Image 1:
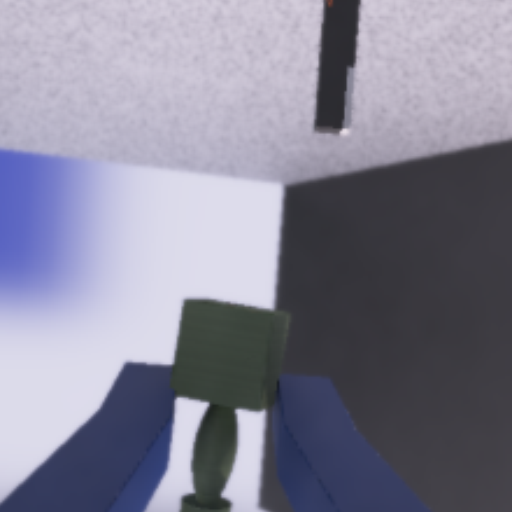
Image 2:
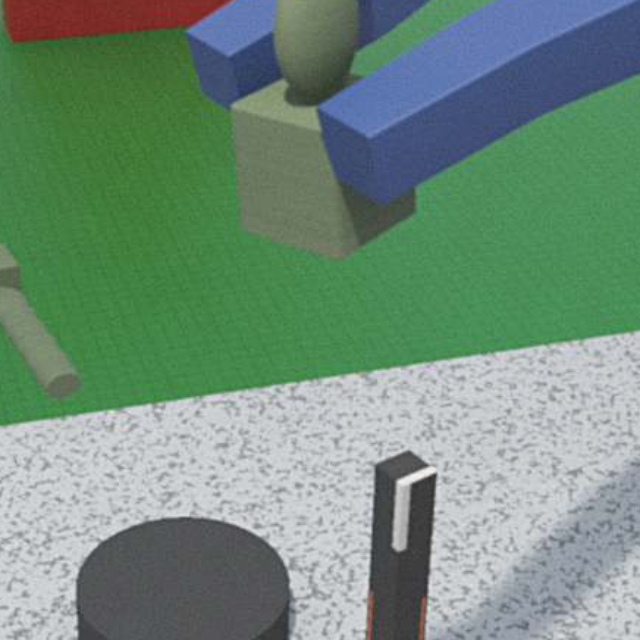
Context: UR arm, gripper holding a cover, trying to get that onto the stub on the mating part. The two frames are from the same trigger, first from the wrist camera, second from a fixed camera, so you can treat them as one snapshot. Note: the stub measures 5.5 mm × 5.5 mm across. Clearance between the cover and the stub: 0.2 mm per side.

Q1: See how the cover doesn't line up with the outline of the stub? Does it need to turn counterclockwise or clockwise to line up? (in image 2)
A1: clockwise
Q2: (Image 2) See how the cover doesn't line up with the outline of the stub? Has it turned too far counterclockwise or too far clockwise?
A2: counterclockwise
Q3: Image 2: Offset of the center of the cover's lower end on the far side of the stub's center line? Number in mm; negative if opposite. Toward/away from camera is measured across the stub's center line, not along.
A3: 7.7
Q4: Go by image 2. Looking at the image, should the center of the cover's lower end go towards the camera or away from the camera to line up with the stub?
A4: Towards
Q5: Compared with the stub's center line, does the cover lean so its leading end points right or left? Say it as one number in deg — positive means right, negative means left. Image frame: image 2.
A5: 5
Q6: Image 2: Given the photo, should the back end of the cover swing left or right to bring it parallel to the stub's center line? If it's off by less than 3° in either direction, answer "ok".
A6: Right
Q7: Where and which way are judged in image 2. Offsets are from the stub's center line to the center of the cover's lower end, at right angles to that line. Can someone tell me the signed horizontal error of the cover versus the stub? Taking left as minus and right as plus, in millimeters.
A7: -10.8 mm
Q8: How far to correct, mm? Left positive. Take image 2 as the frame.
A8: -10.8 mm
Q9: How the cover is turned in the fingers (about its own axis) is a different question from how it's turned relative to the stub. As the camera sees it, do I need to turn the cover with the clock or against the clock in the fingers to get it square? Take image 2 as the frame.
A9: with
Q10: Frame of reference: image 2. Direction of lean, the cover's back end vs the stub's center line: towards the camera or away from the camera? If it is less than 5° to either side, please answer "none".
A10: none
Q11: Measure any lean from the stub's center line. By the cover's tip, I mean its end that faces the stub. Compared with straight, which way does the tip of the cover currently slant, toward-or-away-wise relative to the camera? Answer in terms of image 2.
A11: Toward the camera
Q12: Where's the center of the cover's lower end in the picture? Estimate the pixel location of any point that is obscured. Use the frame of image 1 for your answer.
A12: (238, 305)
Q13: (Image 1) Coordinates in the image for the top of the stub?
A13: (331, 130)
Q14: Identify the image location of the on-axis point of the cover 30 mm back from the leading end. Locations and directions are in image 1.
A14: (209, 482)
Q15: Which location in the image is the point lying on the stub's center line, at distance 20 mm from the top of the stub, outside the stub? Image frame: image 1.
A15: (321, 252)
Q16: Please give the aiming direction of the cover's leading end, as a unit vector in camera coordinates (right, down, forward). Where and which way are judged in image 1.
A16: [0.16, -0.99, -0.03]
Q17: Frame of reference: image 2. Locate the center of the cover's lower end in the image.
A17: (329, 221)
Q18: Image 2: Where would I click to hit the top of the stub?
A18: (406, 467)
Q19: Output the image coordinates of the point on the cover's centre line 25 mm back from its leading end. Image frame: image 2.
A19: (316, 22)
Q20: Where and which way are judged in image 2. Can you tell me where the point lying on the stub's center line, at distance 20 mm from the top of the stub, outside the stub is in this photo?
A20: (415, 329)
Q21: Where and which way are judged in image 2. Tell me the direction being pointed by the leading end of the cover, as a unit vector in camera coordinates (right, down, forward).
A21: [0.07, 0.89, 0.45]
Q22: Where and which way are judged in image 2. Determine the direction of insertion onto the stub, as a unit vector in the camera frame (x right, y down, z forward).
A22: [-0.02, 0.88, 0.48]
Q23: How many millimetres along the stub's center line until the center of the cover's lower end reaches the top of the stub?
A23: 29.8 mm
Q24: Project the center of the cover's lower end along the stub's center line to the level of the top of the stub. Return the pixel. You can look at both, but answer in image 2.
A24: (321, 426)
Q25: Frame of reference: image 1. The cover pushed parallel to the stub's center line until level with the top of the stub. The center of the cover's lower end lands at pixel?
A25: (252, 127)
